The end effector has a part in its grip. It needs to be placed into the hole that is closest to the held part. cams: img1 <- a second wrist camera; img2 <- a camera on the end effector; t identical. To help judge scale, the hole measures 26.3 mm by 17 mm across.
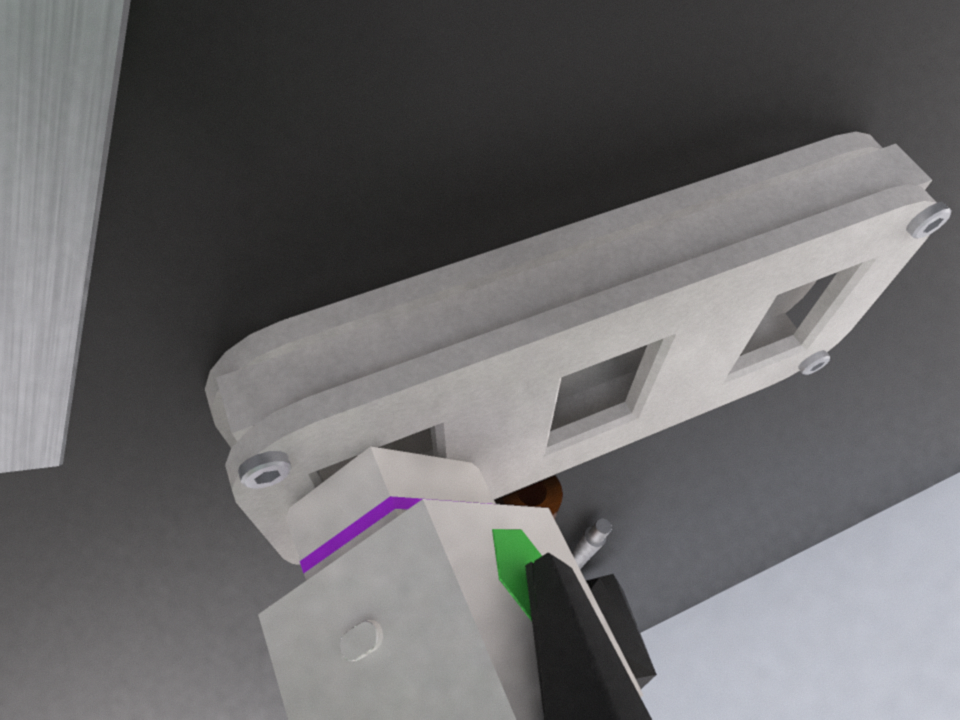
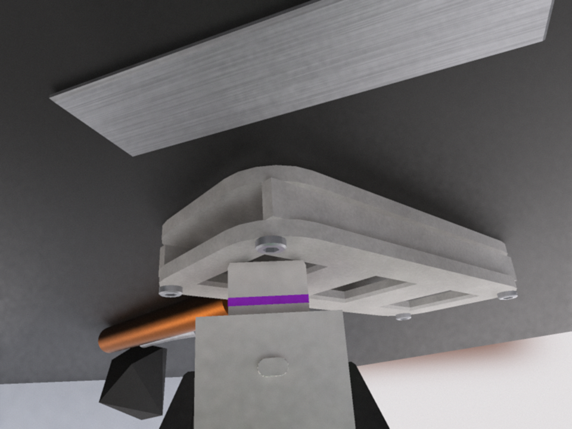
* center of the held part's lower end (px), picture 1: (386, 483)
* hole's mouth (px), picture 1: (388, 485)
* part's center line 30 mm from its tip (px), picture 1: (469, 688)
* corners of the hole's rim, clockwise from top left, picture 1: (316, 474), (437, 428), (444, 494), (347, 534)
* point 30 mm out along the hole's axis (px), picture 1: (465, 687)
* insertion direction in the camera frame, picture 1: [-0.39, -0.79, 0.46]
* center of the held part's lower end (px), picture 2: (264, 275)
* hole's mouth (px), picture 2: (260, 275)
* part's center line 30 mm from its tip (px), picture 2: (270, 411)
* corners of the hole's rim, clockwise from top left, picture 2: (202, 283), (265, 256), (322, 267), (256, 290)
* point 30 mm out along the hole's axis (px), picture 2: (264, 410)
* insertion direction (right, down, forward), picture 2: [-0.06, -0.92, 0.39]
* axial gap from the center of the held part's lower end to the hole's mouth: 0.4 mm
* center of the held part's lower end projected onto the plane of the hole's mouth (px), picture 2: (264, 273)
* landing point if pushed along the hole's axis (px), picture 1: (385, 481)
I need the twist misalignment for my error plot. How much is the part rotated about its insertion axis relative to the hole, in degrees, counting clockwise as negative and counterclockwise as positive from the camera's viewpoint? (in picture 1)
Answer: 35.4°
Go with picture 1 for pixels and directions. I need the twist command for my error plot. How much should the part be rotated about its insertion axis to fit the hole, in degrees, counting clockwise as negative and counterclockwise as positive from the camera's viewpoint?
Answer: -35.4°
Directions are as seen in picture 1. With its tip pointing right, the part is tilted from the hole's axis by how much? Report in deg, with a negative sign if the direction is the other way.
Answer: -0.8
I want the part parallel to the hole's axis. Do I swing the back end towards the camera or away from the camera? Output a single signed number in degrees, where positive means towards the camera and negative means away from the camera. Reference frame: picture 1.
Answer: 0.8
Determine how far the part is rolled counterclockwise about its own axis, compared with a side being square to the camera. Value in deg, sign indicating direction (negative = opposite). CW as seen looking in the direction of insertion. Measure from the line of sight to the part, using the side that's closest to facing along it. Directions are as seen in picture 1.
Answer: 33.2
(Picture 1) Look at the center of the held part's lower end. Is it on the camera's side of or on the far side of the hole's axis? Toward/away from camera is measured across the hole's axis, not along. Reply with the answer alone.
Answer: camera's side
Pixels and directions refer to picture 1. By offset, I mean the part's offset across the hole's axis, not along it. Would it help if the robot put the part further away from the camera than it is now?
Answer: Yes
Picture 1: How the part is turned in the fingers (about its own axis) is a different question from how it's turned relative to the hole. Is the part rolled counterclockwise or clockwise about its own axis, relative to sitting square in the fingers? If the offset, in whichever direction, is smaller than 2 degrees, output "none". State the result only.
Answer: clockwise
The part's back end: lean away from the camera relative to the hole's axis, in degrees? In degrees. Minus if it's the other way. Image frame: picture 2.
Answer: 1.1
